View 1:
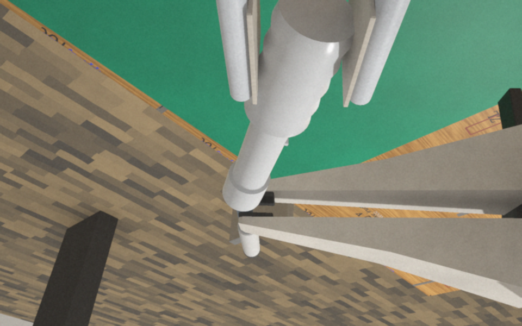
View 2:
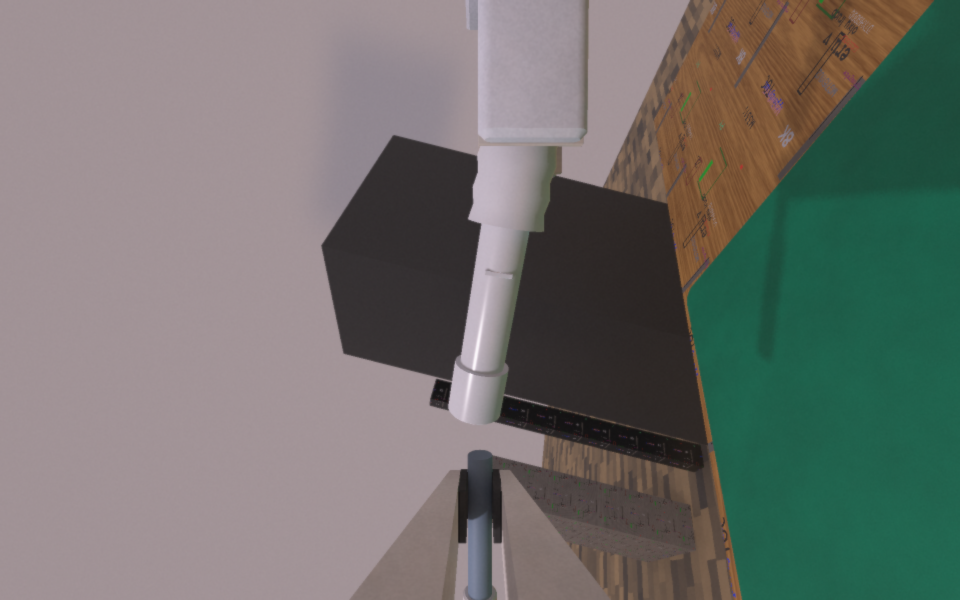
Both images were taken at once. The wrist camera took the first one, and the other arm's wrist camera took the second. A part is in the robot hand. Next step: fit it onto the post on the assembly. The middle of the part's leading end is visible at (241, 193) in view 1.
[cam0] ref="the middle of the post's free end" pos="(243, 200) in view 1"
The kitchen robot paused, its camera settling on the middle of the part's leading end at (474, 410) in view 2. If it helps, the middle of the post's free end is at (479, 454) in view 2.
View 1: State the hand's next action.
Swing the part's tail end 15° to the left and 6° nearer to the camera, pivoting on its leading end. Move the part 1.8 mm further from the camera. Then slide it straight on.

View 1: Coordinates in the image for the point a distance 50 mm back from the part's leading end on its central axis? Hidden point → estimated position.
(272, 121)

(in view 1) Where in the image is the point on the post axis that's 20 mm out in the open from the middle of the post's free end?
(240, 184)

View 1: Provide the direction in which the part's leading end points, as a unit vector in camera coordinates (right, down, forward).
[-0.22, 0.50, 0.84]

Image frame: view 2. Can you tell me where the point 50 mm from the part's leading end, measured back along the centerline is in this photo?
(502, 247)

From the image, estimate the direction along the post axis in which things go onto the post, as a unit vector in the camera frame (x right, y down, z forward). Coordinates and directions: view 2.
[0.00, 1.00, 0.04]

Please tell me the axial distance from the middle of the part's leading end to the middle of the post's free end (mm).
13.8 mm

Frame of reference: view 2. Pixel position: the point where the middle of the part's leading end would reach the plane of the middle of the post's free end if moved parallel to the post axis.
(474, 455)

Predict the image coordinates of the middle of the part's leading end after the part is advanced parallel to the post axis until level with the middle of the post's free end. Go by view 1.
(243, 203)

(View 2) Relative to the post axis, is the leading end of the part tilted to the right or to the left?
Left

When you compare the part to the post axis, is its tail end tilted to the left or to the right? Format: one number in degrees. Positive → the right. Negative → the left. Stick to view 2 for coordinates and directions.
9

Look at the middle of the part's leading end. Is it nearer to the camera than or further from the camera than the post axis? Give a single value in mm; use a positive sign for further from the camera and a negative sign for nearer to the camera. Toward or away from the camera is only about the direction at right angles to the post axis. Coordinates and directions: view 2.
-0.4
